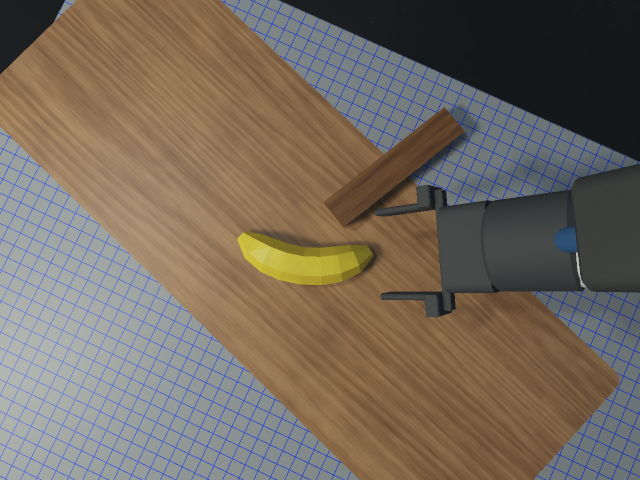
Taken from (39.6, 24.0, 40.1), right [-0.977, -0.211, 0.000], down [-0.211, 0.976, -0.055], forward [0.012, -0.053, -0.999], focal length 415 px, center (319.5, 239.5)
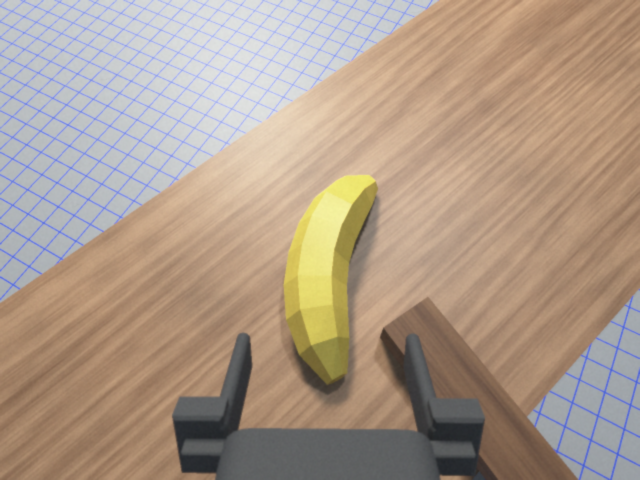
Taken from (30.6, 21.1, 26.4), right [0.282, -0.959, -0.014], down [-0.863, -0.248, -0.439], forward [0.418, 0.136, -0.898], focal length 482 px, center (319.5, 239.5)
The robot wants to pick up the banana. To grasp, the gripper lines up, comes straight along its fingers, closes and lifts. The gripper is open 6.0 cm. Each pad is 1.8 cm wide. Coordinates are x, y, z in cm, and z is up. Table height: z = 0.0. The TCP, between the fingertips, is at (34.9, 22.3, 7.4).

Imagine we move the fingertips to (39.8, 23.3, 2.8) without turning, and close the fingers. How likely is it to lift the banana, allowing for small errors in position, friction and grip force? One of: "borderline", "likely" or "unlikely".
borderline

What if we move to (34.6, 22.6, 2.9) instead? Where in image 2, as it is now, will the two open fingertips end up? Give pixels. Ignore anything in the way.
(259, 375) and (385, 376)

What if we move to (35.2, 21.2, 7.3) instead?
(282, 350) and (434, 351)
